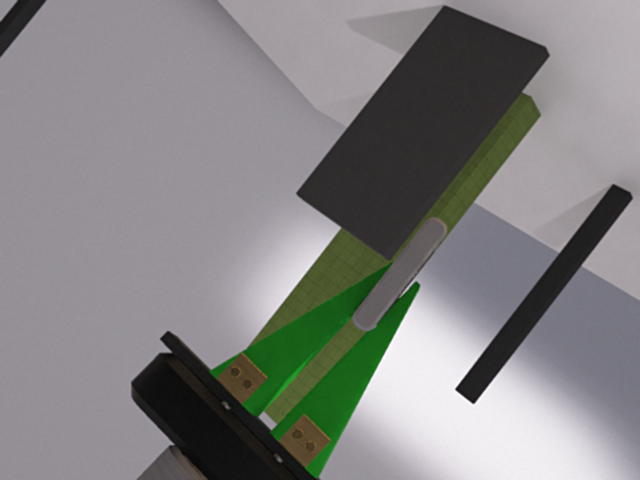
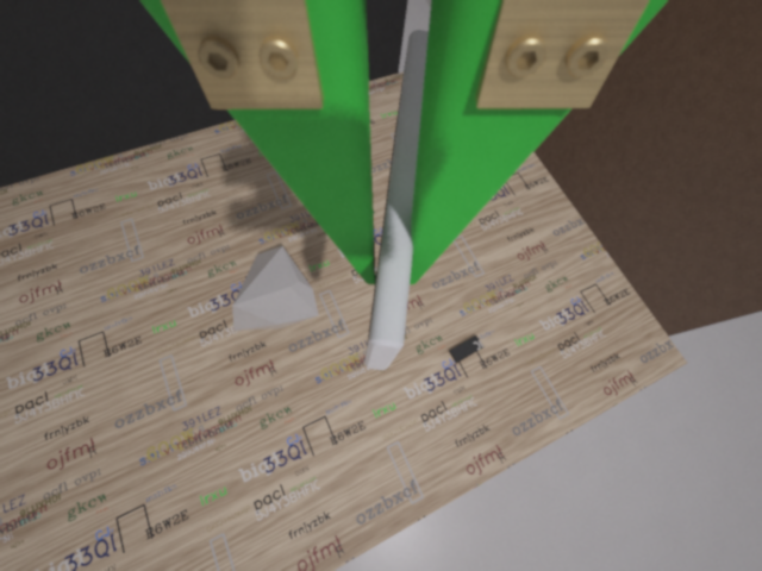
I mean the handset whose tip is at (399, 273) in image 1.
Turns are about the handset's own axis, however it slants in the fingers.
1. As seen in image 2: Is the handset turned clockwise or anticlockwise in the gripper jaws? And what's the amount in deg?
clockwise, 5°
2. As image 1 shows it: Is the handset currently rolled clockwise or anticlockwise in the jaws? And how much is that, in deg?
anticlockwise, 5°
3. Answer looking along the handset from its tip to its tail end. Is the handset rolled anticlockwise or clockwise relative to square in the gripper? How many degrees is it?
anticlockwise, 5°
